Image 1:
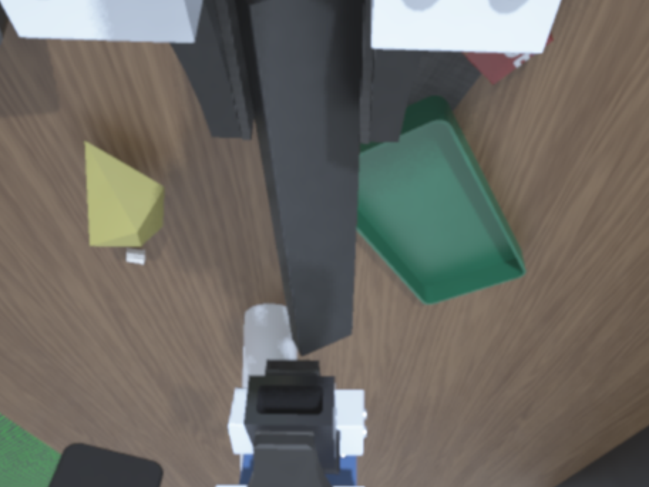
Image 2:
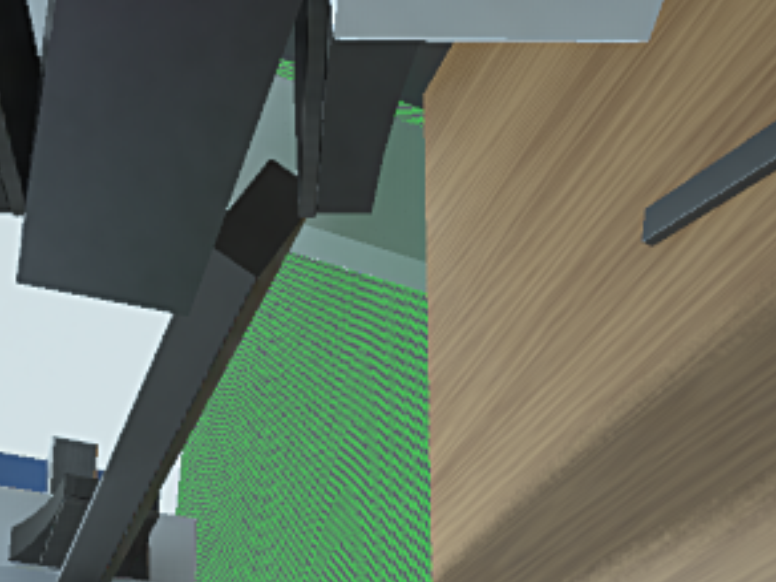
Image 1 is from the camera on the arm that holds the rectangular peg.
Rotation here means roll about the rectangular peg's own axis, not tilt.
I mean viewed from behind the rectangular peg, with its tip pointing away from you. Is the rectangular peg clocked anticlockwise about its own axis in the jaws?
Yes
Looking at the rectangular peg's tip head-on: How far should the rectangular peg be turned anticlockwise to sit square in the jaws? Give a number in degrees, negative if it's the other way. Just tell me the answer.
28
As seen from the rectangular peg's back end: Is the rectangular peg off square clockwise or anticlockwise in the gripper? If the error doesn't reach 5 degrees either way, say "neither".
Anticlockwise
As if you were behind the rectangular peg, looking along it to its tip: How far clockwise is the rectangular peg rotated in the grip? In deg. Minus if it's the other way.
-28
